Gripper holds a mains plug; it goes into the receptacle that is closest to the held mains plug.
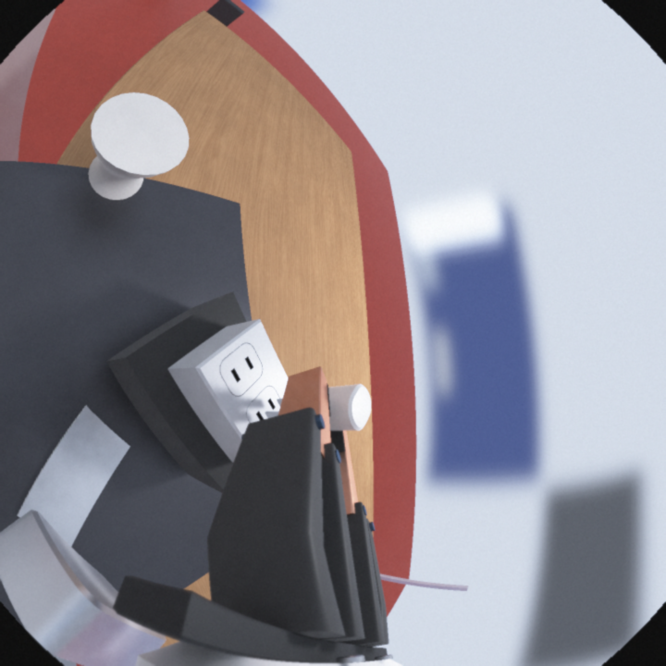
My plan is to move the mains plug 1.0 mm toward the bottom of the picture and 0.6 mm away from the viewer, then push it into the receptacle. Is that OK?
No. Tilt the mains plug's rear end 4 deg toward the bottom of the picture, pivoting on its tip. Roll it 3 deg anticlockwise, as seen from its rear end. Then make that move, and slide it straight in.
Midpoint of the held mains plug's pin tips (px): (273, 409)
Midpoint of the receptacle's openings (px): (266, 410)
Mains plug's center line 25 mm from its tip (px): (305, 409)
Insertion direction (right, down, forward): [-0.85, 0.12, 0.51]
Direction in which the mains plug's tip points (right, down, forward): [-0.85, 0.18, 0.50]
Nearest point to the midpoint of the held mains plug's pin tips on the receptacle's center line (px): (273, 411)
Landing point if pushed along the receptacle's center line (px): (265, 408)
